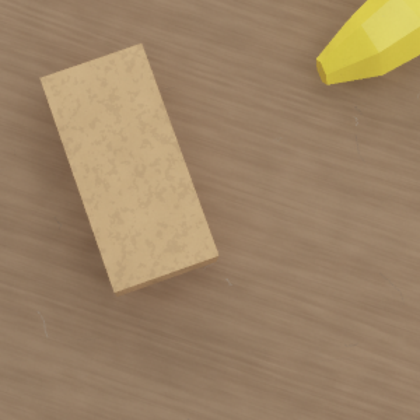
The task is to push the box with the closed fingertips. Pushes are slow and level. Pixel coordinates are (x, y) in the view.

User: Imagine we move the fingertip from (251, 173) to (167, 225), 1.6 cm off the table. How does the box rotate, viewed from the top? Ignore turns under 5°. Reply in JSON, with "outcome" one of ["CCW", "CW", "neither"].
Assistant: {"outcome": "CW"}
